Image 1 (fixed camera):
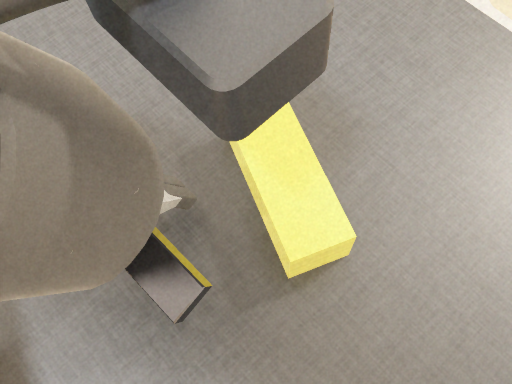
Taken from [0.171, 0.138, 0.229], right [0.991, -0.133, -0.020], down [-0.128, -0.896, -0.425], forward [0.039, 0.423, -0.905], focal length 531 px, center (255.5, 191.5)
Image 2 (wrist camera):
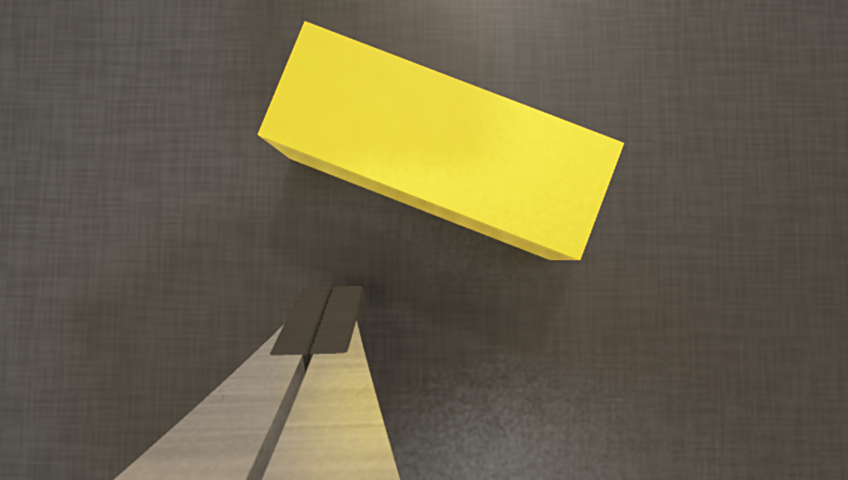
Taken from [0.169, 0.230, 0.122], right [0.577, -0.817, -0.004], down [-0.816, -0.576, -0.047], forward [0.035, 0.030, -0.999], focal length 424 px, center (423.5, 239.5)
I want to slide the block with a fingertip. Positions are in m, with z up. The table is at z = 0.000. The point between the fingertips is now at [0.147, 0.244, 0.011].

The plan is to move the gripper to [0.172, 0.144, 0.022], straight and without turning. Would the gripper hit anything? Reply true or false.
false

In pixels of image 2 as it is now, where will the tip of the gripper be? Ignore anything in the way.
[740, 466]

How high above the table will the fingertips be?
0.022 m

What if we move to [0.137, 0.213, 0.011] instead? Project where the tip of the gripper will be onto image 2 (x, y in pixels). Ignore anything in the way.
[409, 398]

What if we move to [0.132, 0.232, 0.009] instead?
[340, 371]
